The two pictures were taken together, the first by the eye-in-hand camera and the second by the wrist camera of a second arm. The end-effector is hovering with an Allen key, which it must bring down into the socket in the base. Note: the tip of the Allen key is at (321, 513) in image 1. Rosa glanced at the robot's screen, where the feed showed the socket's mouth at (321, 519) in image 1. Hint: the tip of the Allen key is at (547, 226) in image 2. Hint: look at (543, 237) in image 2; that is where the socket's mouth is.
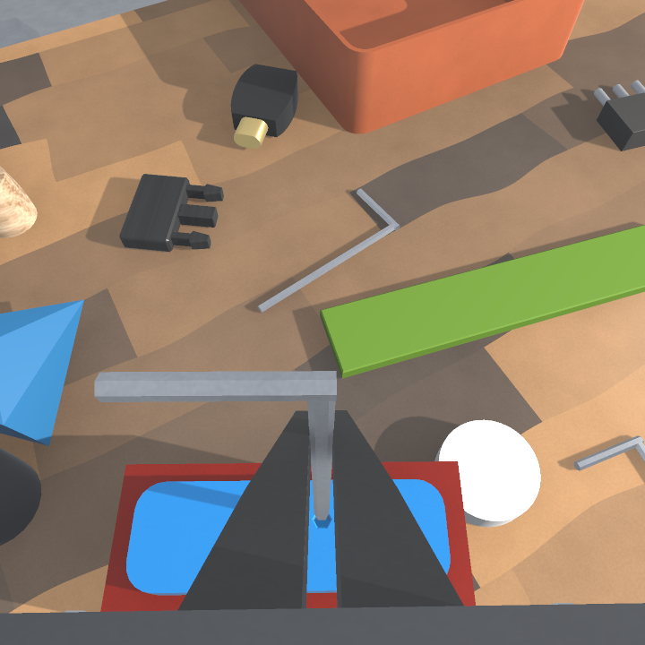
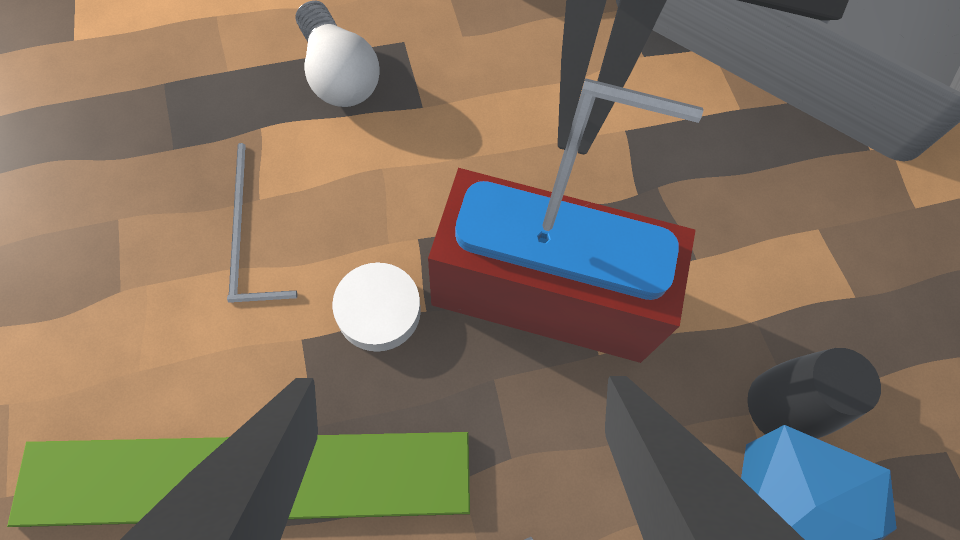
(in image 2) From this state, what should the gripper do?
It's lined up and straight, so slide it straight in.
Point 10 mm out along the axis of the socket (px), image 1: (321, 511)
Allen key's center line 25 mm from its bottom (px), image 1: (321, 488)
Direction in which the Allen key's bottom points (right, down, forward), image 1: [-0.02, 0.50, 0.86]
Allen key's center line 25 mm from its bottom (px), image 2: (558, 192)
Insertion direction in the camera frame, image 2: [-0.04, 0.38, 0.92]
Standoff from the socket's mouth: 8.6 mm
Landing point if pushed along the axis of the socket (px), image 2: (544, 237)
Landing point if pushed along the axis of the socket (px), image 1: (321, 520)
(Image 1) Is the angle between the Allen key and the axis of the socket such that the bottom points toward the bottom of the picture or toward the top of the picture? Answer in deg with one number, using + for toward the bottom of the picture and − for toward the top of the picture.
0
